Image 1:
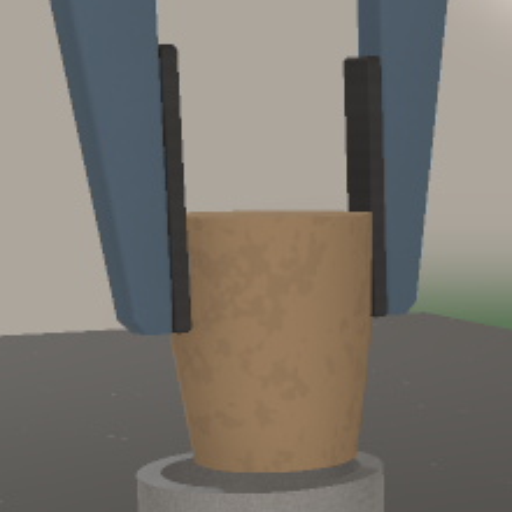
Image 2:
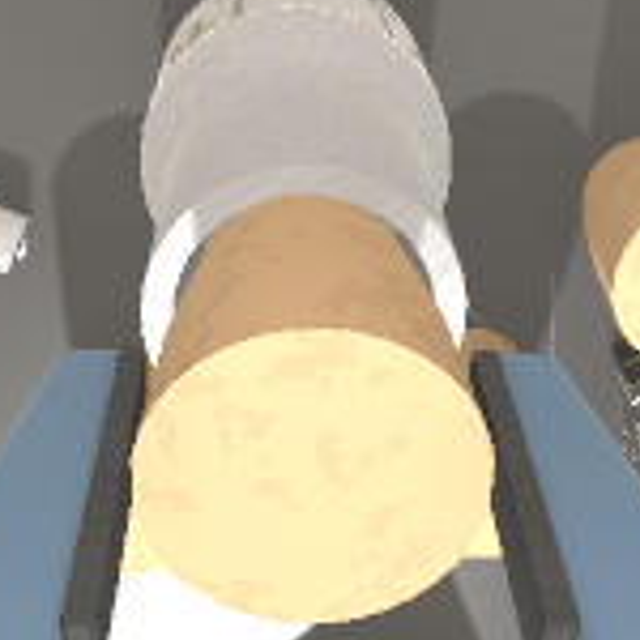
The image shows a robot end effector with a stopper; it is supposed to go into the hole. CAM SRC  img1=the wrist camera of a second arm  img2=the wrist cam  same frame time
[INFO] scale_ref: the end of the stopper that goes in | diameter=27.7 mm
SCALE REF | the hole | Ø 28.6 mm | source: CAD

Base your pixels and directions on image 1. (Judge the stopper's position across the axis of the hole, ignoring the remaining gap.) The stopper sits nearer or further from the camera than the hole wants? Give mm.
Nearer, 3.2 mm.

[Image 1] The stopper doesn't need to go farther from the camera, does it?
Yes, it does.

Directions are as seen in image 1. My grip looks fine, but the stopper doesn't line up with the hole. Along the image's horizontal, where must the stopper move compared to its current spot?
To the left of it.

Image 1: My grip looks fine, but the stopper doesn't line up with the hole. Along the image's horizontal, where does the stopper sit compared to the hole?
To the right of it.

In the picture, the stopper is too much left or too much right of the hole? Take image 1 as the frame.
Too much right
